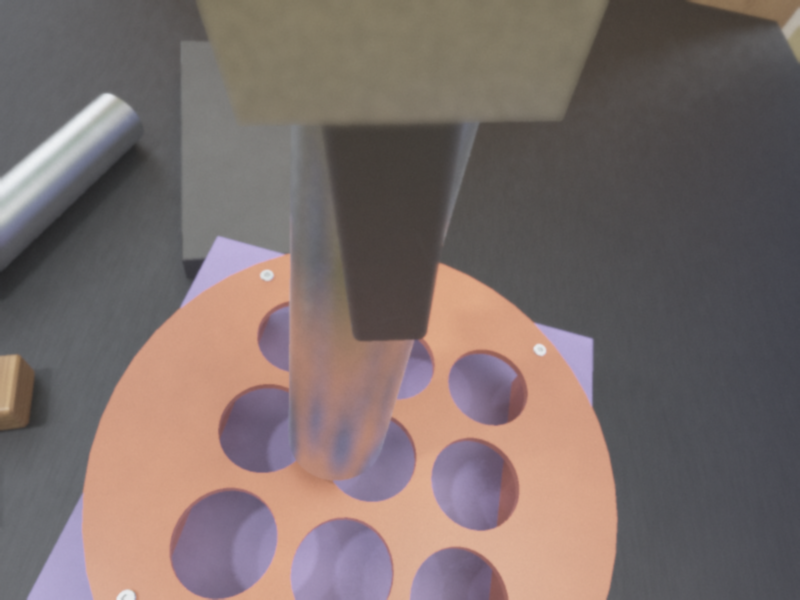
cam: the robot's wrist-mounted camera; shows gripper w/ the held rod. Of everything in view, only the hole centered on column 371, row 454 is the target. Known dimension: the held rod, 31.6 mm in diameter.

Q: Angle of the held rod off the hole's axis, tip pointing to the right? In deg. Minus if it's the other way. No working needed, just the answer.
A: 3
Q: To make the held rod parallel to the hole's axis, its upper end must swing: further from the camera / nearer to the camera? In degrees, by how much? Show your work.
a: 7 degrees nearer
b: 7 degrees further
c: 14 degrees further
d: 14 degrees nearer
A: Tip at [336, 434]
50 mm back along its center line: [349, 348]
If it were straight, that would be at [350, 370]
The difference has a component of 21.7 px further from the camera
At about 3.44 px/mm, that's 21.7 / 3.44 = 6.3 mm
Its upper end leans asin(6.3 / 50) = 7° that way, so its tip points nearer to the camera
Answer: a
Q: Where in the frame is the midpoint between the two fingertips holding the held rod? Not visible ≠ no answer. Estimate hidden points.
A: [384, 200]
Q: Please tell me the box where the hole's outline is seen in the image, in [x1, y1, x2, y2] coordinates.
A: [325, 411, 416, 501]
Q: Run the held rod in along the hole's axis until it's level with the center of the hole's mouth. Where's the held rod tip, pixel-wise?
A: [334, 443]
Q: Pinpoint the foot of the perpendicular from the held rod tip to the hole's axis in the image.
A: [374, 446]
